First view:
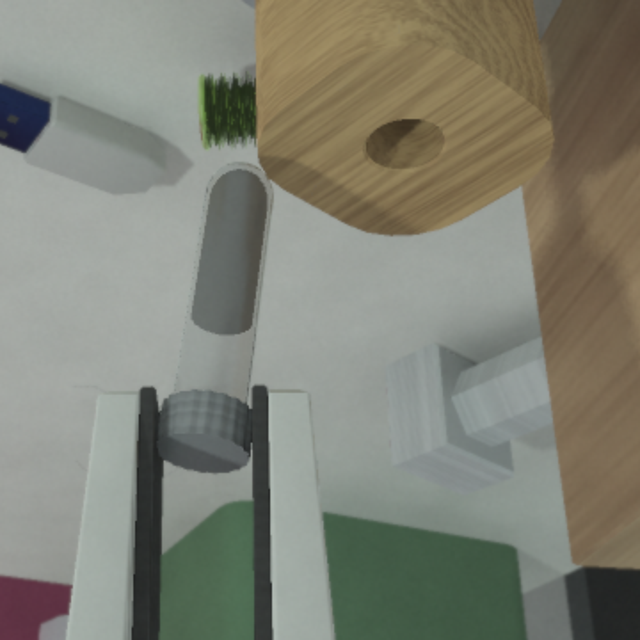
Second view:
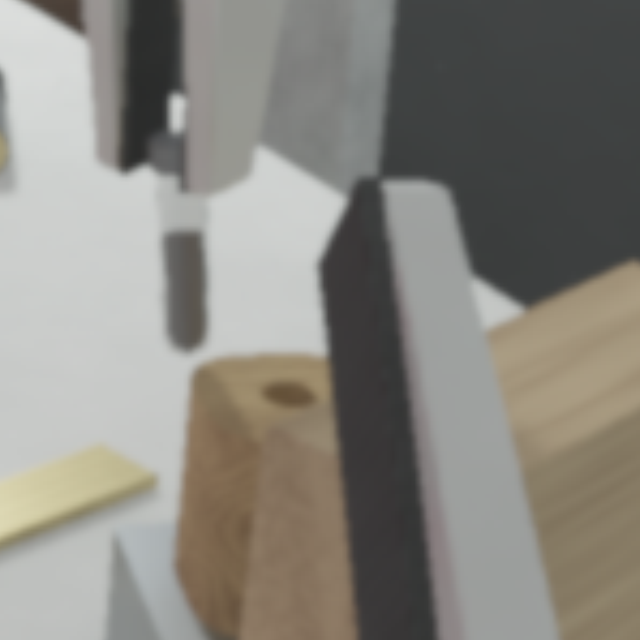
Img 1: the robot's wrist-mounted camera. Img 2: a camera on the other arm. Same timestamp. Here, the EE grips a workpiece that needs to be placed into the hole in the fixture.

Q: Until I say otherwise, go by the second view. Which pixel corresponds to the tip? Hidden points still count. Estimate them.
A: [187, 354]
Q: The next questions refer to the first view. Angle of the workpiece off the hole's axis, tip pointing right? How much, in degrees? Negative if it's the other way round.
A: 7.1
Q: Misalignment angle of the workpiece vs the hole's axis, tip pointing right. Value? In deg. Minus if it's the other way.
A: 7.1
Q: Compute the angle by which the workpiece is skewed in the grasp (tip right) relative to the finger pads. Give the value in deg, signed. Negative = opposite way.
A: 7.1
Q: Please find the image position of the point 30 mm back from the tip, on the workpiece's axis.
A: [212, 384]
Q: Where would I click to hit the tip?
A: [243, 169]
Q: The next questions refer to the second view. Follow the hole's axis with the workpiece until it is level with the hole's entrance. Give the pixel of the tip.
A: [187, 363]
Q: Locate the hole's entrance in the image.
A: [290, 394]
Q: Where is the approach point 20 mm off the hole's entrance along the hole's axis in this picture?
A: [302, 285]
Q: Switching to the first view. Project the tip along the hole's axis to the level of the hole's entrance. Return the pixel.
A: [243, 158]
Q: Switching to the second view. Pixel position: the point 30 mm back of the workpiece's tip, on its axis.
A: [181, 187]
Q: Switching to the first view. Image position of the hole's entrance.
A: [405, 147]
